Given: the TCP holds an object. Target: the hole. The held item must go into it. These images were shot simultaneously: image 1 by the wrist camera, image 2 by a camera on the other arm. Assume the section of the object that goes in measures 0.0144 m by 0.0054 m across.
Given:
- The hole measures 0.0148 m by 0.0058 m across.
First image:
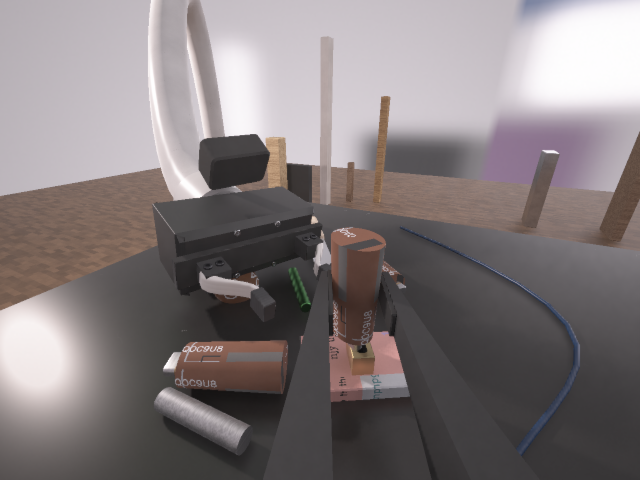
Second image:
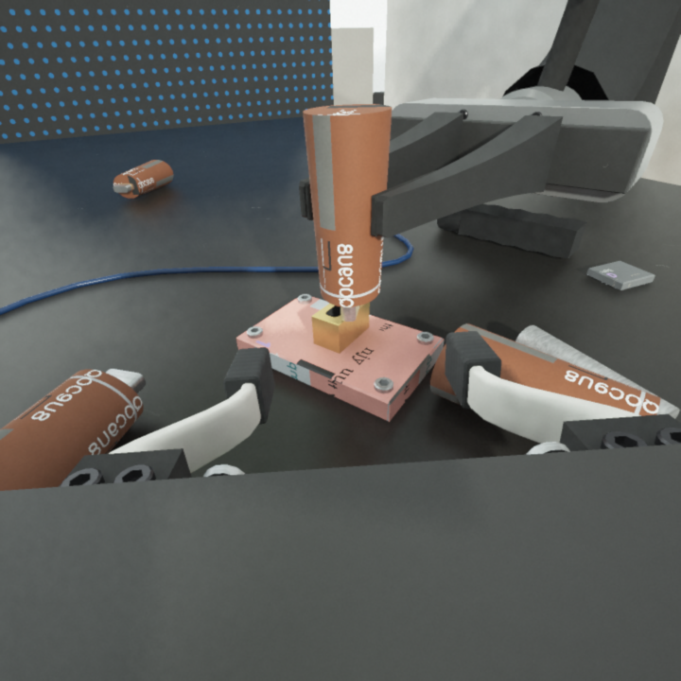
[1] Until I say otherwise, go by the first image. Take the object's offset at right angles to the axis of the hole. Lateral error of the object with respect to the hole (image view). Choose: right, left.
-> Left

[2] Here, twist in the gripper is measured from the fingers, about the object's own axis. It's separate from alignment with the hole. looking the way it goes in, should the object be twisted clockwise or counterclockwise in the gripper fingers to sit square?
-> clockwise

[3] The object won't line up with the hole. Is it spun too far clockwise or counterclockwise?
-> It's spun 24° too far counterclockwise.
